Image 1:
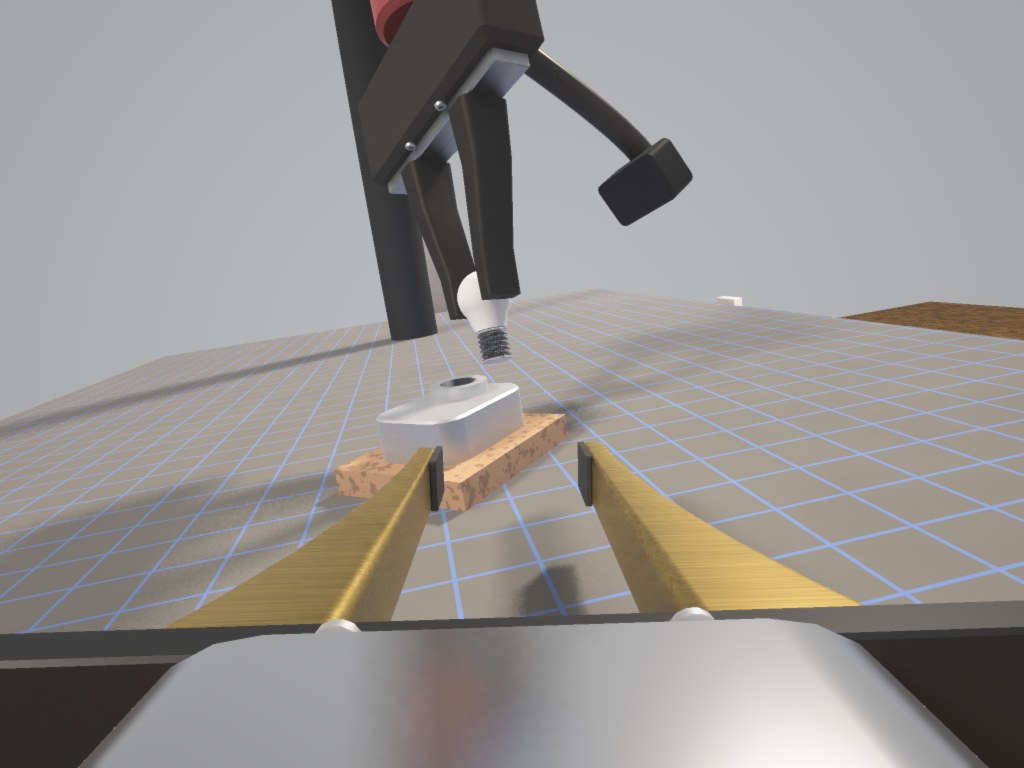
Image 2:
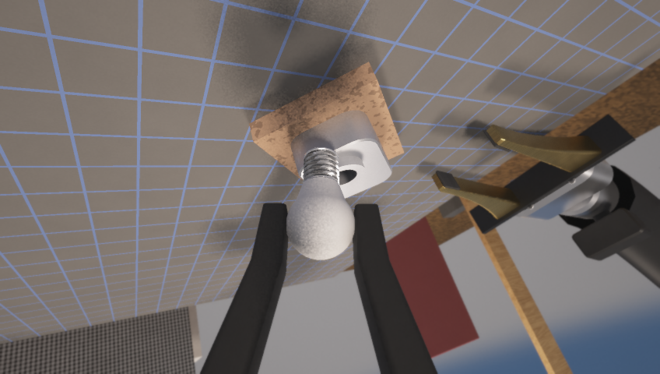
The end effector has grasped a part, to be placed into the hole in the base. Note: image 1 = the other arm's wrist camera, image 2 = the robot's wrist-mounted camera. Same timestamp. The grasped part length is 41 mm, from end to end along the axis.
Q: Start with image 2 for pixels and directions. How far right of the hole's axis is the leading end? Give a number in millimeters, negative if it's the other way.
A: -6
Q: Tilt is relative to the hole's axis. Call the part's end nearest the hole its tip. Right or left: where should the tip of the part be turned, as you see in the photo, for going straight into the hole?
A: left
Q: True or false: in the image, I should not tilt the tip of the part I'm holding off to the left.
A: False
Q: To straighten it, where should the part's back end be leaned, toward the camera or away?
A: It should be leaned away from the camera.
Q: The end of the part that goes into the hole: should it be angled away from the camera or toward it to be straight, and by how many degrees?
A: Toward the camera, 10°
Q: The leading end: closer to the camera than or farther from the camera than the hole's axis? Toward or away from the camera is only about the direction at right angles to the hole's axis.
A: Closer
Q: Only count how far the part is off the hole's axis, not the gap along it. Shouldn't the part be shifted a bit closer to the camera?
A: No
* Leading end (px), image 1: (497, 360)
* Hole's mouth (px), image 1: (458, 382)
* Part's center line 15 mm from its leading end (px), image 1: (490, 328)
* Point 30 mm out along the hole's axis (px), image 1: (446, 308)
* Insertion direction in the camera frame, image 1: [0.14, 0.97, 0.21]
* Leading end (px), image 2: (321, 157)
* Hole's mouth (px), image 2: (342, 178)
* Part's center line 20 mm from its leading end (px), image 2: (320, 201)
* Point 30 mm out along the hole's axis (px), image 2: (362, 236)
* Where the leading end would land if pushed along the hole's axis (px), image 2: (319, 153)
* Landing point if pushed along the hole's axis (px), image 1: (498, 365)
